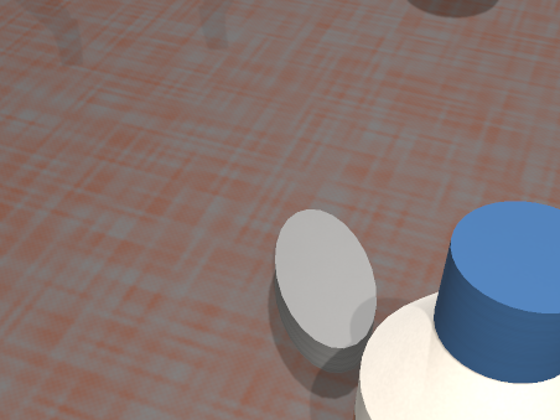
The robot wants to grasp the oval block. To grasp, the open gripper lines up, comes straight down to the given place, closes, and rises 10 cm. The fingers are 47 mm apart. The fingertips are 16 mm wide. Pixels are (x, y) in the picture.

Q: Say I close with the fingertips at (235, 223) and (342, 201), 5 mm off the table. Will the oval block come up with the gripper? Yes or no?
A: No
